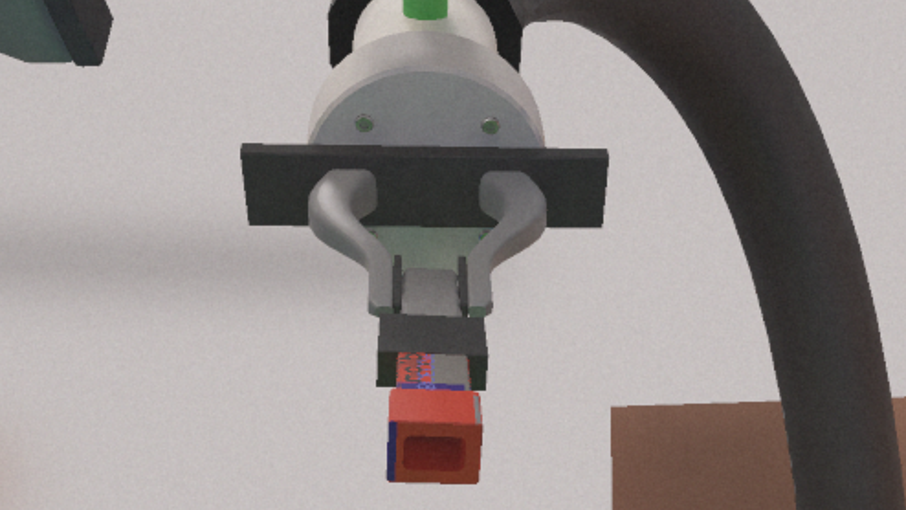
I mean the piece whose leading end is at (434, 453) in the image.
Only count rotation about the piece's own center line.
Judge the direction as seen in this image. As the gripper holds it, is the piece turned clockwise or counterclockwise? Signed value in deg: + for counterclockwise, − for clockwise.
-3
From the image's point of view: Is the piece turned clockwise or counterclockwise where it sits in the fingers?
clockwise
